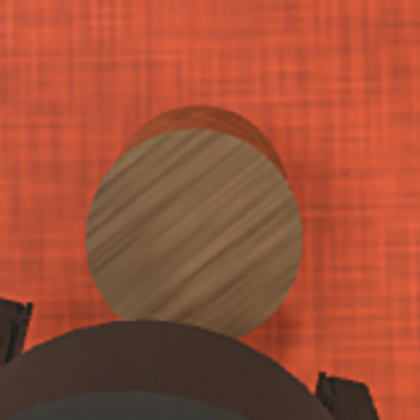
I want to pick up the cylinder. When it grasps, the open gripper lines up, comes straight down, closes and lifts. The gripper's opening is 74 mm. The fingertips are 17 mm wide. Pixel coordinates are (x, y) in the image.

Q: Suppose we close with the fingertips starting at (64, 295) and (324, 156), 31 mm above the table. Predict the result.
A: It's held firmly, and lifts cleanly.
